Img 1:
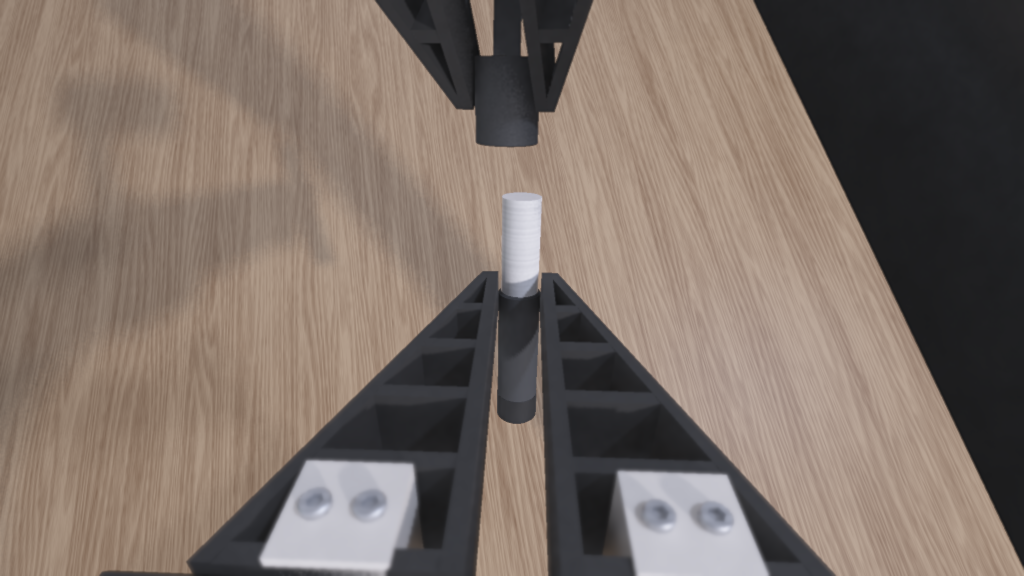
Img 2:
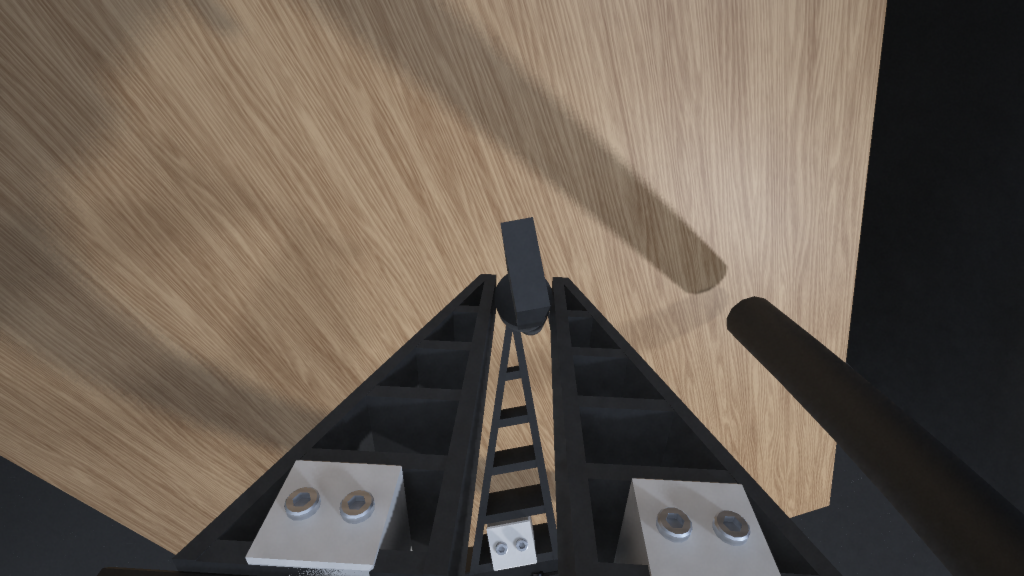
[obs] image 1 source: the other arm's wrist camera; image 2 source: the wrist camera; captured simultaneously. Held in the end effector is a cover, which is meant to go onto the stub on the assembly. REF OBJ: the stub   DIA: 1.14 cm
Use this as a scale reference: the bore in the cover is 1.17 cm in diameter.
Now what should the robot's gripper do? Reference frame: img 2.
Move the cover 4.2 mm right and 2.4 mm up in the image. Then push it straight on.
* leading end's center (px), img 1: (506, 143)
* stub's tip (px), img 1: (522, 196)
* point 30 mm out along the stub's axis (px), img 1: (525, 83)
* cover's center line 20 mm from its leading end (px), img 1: (507, 62)
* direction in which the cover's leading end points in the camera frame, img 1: [-0.02, 0.92, 0.39]
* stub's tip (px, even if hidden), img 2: (534, 304)
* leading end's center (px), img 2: (523, 306)
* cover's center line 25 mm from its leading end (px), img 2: (523, 295)
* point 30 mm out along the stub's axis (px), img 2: (537, 292)
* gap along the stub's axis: 14.8 mm
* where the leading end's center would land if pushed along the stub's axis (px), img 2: (522, 311)
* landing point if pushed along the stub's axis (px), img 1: (505, 197)
